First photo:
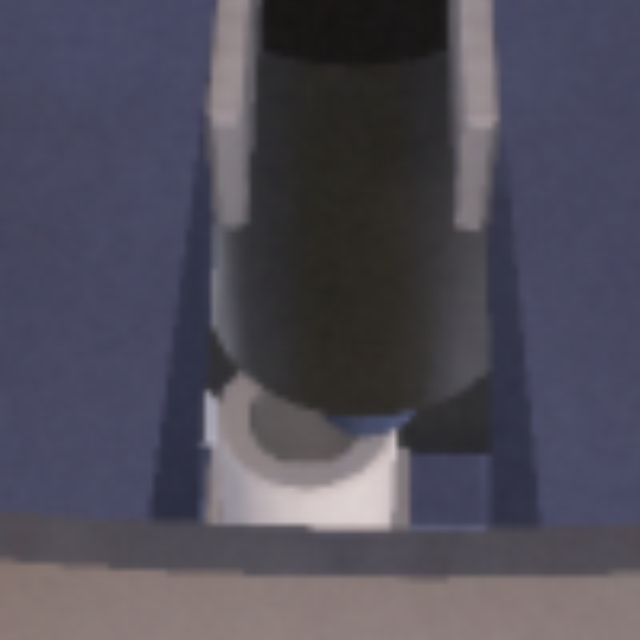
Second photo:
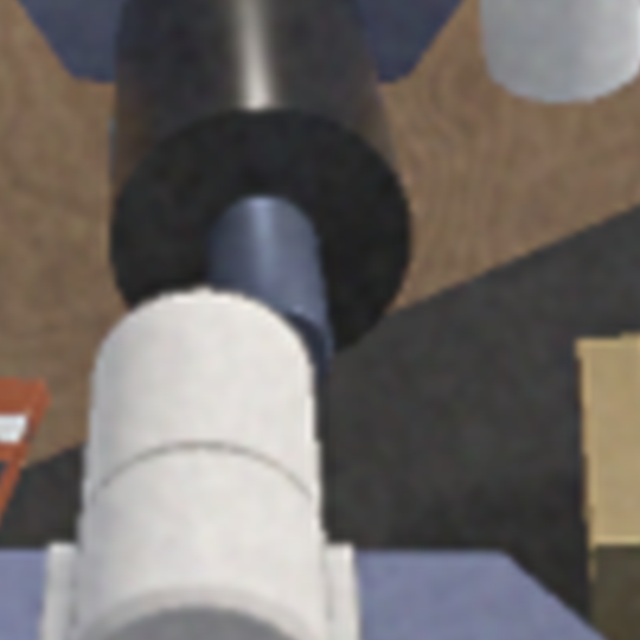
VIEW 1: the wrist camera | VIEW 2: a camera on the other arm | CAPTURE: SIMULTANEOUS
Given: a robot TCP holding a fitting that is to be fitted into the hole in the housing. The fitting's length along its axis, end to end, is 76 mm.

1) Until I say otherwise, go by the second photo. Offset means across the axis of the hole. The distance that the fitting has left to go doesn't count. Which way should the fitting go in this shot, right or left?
It should go left.

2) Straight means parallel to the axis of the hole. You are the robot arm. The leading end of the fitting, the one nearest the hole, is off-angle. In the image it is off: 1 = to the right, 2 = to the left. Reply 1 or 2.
1
